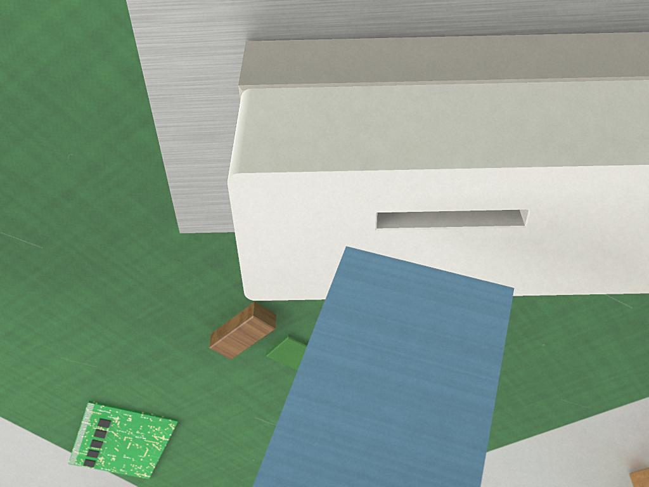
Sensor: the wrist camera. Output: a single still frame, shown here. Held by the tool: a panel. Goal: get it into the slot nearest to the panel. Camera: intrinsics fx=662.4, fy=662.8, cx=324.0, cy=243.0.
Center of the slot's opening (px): (452, 220)
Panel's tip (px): (426, 272)
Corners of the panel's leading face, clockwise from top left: (346, 245), (514, 287), (509, 299), (345, 258)
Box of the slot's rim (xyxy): [376, 210, 529, 229]
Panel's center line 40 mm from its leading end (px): (377, 451)
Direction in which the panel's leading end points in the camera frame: [0.31, -0.73, 0.61]
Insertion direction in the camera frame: [-0.01, -0.69, 0.73]

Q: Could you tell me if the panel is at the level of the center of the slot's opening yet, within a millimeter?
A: No
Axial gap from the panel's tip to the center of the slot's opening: 22.8 mm
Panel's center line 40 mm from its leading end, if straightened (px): (456, 449)
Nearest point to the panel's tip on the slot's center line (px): (467, 290)
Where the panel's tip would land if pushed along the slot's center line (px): (415, 201)

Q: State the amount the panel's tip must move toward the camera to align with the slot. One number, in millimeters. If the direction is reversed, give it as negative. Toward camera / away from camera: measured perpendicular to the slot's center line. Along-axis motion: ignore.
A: -7.9

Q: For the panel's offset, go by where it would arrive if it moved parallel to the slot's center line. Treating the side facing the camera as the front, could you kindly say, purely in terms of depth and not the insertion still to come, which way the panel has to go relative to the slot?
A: Toward the back

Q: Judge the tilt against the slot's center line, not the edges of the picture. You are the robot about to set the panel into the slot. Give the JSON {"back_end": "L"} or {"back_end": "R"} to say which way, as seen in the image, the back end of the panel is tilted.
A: {"back_end": "L"}

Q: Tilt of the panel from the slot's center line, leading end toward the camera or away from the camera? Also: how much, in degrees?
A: Toward, 2 deg

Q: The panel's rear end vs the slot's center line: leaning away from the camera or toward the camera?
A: Away

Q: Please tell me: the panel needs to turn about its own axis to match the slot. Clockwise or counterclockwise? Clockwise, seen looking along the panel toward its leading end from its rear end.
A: Counterclockwise
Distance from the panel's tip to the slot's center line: 10.9 mm
